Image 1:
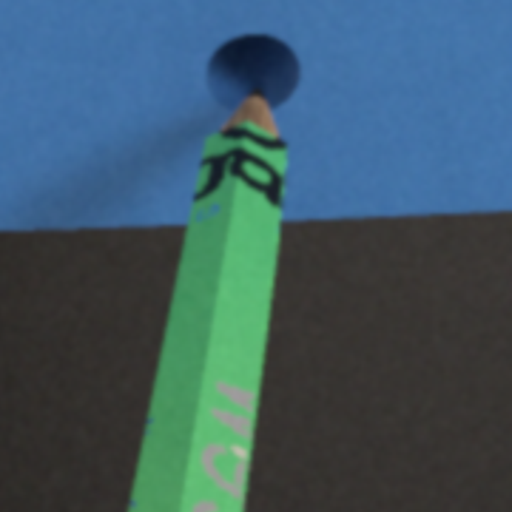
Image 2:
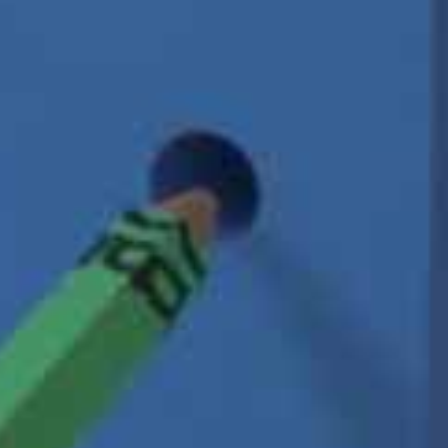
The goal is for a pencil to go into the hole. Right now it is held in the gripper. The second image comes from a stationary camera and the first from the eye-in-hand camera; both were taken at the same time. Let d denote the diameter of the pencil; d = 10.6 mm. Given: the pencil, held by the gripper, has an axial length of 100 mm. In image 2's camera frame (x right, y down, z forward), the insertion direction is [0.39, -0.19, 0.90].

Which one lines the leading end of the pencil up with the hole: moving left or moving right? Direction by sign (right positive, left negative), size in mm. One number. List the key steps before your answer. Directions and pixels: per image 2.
Leading end at x=216, y=189, hole at x=204, y=189
Gap along the axis ≈ 1.1 mm
Pushed straight in, it lands at x=220, y=186
Its miss has a component of 16.6 px right
Scale that way ≈ 9.72 px/mm
Offset = 16.6 / 9.72 = 1.7 mm
=> -1.7

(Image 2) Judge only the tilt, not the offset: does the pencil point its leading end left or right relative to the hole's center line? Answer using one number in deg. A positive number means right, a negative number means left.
-1

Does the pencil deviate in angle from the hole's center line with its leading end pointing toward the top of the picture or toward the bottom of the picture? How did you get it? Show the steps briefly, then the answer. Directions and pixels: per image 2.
Leading end at x=216, y=189
30 mm back along its center line: x=85, y=344
If it were straight, that would be at x=78, y=282
The difference has a component of 63.5 px toward the bottom of the picture
At about 11.46 px/mm, that's 63.5 / 11.46 = 5.5 mm
Its back end leans asin(5.5 / 30) = 11° that way, so its leading end points toward the top of the picture
=> Up
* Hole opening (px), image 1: x=253, y=74
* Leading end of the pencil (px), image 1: x=257, y=91
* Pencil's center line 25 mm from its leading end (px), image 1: x=236, y=217
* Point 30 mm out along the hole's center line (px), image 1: x=280, y=226
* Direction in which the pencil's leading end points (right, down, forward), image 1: [0.13, -0.55, 0.83]
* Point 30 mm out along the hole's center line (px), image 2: x=66, y=281
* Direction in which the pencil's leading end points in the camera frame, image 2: [0.37, -0.37, 0.85]
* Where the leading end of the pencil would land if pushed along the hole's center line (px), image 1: x=256, y=86

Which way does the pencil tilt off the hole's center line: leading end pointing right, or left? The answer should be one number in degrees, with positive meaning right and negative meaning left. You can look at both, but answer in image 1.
11

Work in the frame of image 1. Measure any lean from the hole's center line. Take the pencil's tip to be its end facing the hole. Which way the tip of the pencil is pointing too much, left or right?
It points too much to the right.
